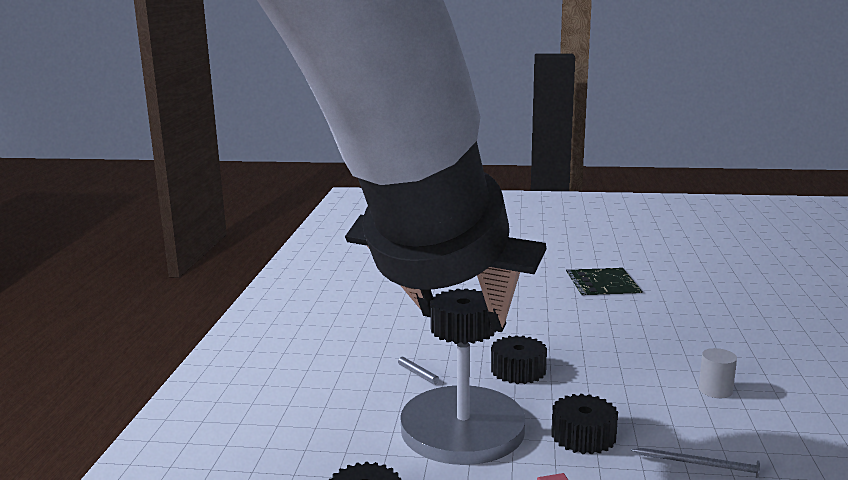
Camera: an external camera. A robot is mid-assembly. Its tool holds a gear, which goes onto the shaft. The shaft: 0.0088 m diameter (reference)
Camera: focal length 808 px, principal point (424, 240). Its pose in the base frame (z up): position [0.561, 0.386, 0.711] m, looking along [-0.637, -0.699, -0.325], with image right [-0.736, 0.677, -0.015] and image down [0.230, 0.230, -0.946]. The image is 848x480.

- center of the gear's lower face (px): (463, 329)
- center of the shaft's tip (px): (463, 344)
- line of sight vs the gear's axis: 64 degrees
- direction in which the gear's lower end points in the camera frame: [0.02, 0.94, 0.33]

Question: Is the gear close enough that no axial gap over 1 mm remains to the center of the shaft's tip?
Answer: no
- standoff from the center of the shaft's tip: 11.2 mm
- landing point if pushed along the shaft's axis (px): (463, 344)
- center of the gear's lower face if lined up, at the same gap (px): (463, 329)
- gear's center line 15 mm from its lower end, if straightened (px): (463, 308)

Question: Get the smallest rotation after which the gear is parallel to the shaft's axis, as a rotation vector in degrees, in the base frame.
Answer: [0, 0, 0]

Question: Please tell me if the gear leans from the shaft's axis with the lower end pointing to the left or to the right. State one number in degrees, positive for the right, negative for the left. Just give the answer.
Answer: 0

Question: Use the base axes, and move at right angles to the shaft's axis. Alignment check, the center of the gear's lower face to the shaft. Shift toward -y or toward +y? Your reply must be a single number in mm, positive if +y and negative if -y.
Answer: -0.1

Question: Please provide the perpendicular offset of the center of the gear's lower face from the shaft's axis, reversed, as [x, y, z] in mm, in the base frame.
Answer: [0.0, -0.1, 0.0]

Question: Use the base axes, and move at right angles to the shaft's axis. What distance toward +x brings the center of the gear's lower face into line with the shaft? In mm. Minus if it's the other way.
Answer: 0.0

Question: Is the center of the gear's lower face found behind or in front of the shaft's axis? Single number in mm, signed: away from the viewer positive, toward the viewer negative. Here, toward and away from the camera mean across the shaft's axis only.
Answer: -0.1
